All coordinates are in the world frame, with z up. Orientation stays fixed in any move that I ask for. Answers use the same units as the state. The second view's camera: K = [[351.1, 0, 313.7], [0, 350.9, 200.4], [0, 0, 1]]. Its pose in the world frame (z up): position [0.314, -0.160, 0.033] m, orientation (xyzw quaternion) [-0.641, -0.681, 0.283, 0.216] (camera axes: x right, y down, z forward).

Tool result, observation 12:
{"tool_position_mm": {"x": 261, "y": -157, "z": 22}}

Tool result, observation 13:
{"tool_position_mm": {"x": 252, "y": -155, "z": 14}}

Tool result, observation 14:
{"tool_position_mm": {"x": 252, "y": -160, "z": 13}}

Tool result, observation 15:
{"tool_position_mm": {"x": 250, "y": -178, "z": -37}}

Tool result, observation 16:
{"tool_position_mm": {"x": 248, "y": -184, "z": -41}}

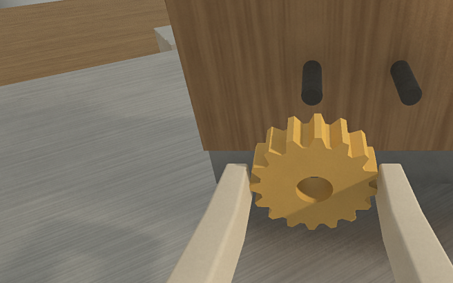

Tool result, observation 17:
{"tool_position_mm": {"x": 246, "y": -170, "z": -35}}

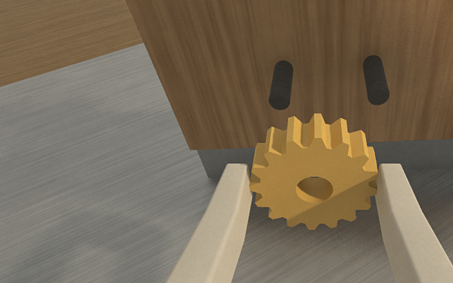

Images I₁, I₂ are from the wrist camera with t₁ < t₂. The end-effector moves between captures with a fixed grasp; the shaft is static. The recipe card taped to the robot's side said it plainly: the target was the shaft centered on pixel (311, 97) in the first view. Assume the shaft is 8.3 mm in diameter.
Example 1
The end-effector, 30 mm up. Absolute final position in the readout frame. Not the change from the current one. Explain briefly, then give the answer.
Now at {"x": 246, "y": -170, "z": -35}
Move by {"x": 0, "y": 0, "z": 30}
x: 246 + 0 = 246
y: -170 + 0 = -170
z: -35 + 30 = -5
Answer: {"x": 246, "y": -170, "z": -5}

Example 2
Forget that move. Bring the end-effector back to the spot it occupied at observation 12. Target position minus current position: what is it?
{"x": 15, "y": 13, "z": 57}
